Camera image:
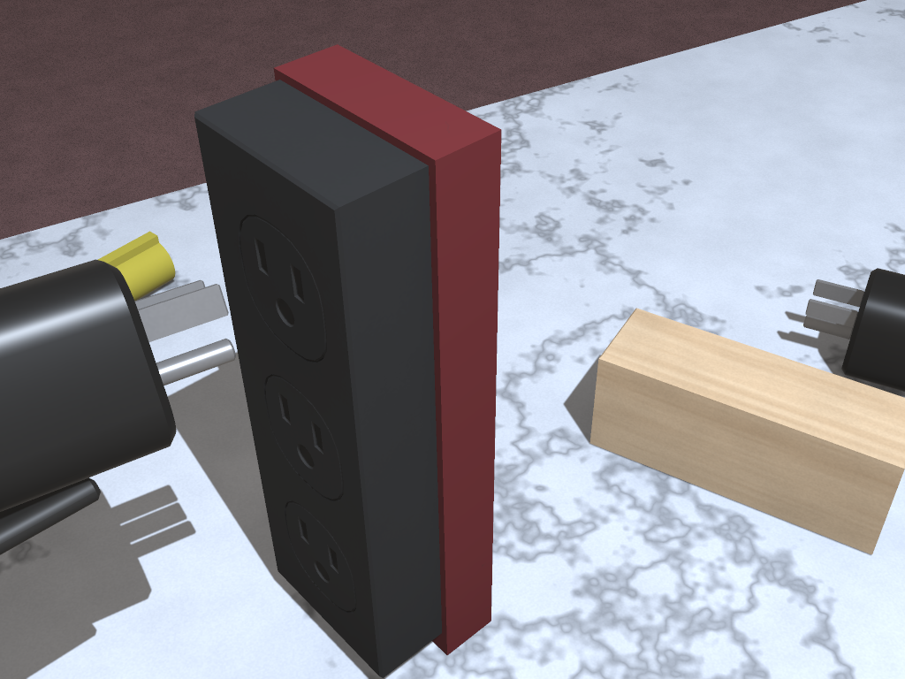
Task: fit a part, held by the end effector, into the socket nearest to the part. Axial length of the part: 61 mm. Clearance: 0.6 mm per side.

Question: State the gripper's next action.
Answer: Tilt the part's tail end 8 deg toward the bottom of the picture and 8 deg toward the viewer, pivoting on its tip. Turn it 29 deg clockwise, as seen from its tail end. Then push it straight in.
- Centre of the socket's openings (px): (281, 290)
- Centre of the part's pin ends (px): (223, 321)
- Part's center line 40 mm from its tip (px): (18, 391)
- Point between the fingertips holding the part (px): (38, 380)
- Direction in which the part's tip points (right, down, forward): [0.85, -0.33, 0.40]
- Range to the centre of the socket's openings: 22.3 cm
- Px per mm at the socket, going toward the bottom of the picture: 4.9
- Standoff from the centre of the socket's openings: 14.4 mm
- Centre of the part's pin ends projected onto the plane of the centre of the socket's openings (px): (282, 291)
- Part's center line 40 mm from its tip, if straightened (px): (33, 416)
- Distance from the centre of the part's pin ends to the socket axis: 0.4 mm
